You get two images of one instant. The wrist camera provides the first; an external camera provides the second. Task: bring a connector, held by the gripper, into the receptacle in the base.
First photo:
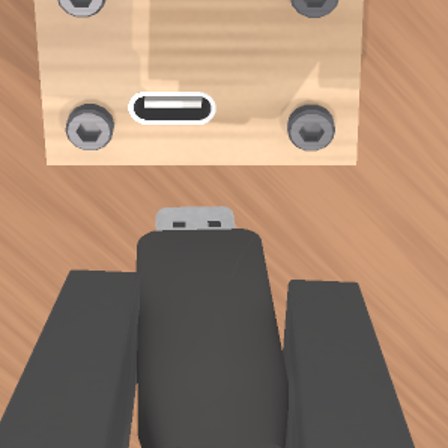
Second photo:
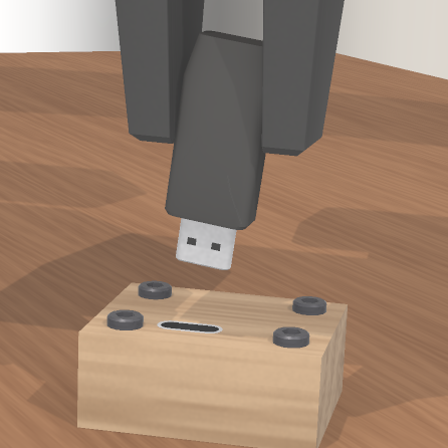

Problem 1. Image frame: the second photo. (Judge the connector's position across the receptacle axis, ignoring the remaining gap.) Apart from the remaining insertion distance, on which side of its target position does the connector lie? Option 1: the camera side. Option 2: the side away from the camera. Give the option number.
1
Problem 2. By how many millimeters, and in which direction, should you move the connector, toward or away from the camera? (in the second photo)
7 mm away from the camera
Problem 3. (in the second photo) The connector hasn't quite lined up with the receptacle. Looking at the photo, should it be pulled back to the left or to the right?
It should be pulled back to the left.
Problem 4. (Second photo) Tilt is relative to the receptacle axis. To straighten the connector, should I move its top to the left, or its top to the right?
Top to the left
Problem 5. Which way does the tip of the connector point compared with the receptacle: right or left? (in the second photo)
Left
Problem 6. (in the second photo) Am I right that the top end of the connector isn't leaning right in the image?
No
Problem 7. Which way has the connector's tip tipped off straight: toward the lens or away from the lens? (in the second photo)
Away from the lens, by 2°.
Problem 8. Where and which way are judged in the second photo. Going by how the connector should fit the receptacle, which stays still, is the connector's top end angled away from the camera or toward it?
The top end is angled 2 degrees toward the camera.
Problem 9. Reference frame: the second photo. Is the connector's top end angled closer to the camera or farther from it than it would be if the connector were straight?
It's angled closer to the camera.
